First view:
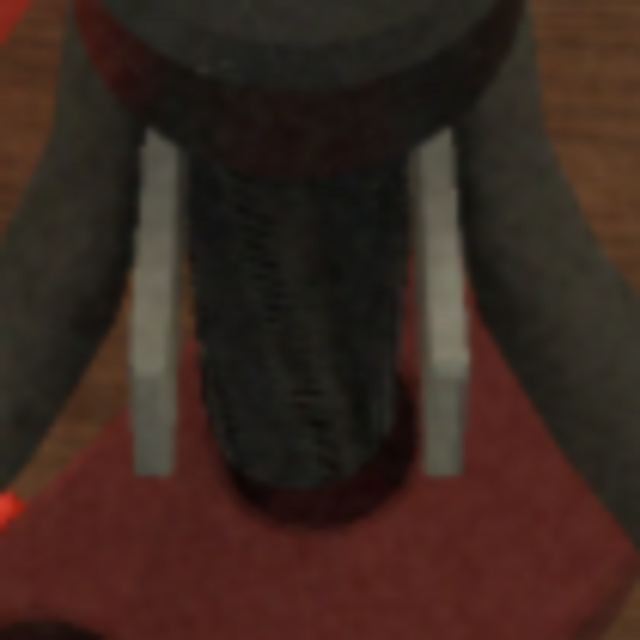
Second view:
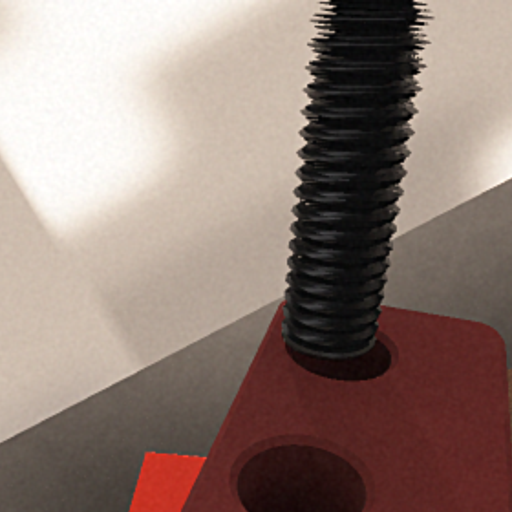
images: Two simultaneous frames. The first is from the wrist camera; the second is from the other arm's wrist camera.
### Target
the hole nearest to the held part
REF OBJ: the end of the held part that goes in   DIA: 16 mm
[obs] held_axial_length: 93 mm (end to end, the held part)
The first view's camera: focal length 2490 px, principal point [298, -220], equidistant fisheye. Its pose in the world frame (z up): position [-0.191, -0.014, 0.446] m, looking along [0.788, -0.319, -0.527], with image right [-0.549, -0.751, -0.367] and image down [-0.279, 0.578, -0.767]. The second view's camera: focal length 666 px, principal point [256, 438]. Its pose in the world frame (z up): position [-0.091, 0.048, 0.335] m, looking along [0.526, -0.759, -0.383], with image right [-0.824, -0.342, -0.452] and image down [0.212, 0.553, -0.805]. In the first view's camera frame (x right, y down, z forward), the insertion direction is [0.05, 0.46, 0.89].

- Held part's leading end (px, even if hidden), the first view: [298, 402]
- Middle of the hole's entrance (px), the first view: [317, 428]
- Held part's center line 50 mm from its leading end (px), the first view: [298, 175]
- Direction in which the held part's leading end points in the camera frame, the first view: [0.00, 0.52, 0.85]
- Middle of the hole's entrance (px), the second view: [342, 347]
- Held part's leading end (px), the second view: [327, 339]
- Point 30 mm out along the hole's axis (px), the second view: [372, 161]
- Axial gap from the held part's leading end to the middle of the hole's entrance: 0.8 mm
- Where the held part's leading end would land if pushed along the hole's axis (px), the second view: [327, 343]
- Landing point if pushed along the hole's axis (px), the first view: [298, 404]

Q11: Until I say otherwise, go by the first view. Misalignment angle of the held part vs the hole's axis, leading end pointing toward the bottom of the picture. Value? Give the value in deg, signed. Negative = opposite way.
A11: 4

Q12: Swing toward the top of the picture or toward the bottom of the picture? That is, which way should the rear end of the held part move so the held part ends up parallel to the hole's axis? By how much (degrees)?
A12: Down, 4°

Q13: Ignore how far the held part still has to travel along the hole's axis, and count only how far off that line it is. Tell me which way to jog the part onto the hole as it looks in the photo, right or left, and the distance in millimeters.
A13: Right, 1.6 millimeters

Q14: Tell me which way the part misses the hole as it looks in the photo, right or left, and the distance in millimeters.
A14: Left, 1.6 millimeters

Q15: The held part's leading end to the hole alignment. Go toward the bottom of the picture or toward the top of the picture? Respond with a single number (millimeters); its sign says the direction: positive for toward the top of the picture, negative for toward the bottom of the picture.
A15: -2.1

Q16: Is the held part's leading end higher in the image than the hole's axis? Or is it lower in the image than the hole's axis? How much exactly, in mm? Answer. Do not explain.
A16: Higher, 2.1 mm

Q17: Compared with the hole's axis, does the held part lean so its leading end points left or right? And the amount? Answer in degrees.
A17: Left, 3°

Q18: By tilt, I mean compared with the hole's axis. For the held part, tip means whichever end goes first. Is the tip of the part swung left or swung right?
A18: It's swung left.

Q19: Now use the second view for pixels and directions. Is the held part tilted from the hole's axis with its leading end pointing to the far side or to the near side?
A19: Near side

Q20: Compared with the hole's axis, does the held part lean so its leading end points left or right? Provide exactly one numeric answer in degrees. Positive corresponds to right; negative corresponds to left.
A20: 0

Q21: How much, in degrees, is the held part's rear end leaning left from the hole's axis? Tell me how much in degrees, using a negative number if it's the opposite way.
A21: 0
